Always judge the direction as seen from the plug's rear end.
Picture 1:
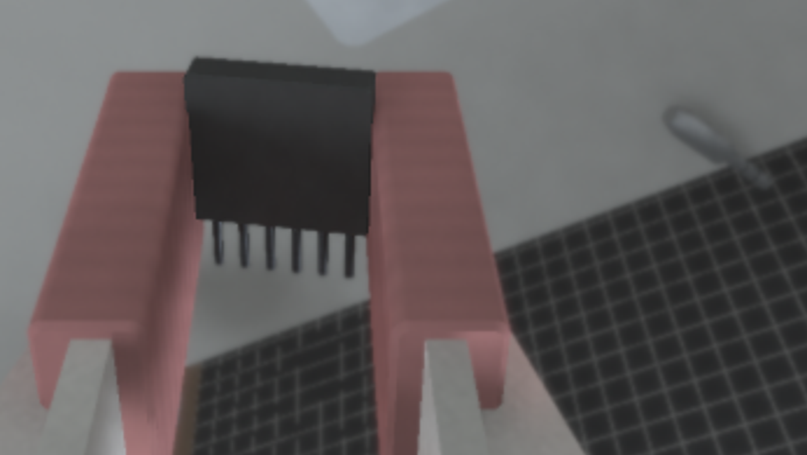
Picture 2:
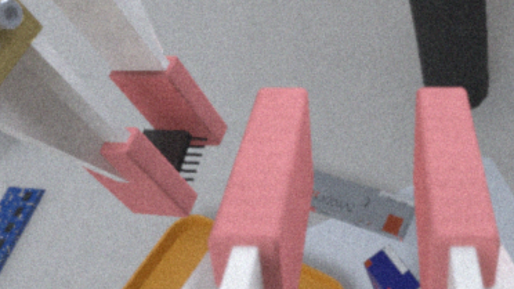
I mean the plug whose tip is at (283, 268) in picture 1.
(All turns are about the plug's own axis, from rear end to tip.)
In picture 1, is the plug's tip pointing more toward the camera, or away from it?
away
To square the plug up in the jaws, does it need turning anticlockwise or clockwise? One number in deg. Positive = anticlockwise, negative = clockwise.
8.8
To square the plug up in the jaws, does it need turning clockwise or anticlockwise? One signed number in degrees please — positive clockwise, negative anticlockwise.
-8.8
